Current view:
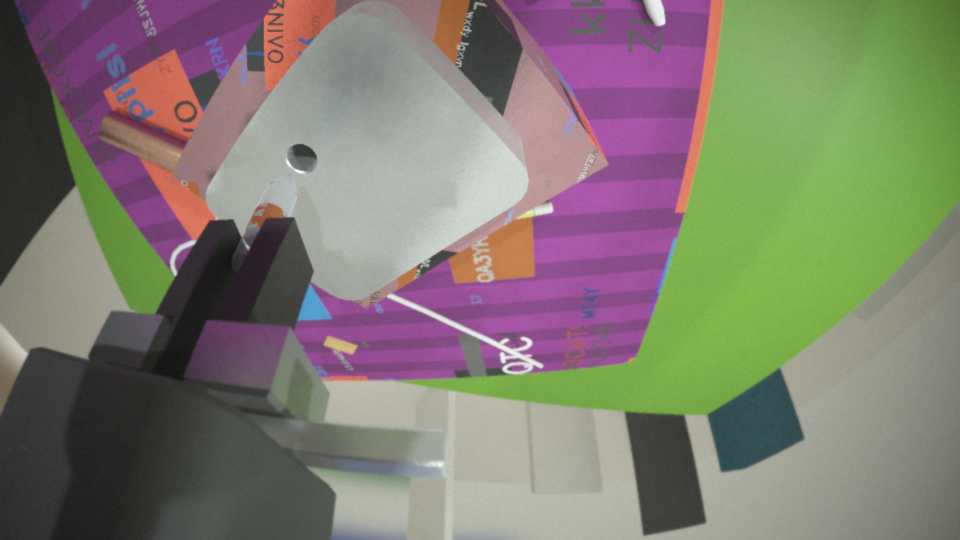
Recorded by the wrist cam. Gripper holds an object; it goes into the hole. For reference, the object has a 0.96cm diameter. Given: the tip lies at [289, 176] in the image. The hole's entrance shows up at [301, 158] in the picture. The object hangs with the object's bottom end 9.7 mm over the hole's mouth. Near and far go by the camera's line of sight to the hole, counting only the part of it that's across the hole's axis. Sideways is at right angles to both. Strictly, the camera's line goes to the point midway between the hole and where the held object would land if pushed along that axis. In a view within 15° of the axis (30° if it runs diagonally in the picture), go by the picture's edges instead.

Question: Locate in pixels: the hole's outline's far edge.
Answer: [294, 169]

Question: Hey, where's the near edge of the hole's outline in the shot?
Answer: [308, 147]

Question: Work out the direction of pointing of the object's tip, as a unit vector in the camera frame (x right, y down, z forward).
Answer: [-0.04, -0.76, 0.65]

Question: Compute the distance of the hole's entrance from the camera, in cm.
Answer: 13.3 cm

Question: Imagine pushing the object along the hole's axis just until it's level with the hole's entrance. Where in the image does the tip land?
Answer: [300, 158]

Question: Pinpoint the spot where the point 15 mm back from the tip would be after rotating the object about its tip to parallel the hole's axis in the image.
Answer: [271, 207]
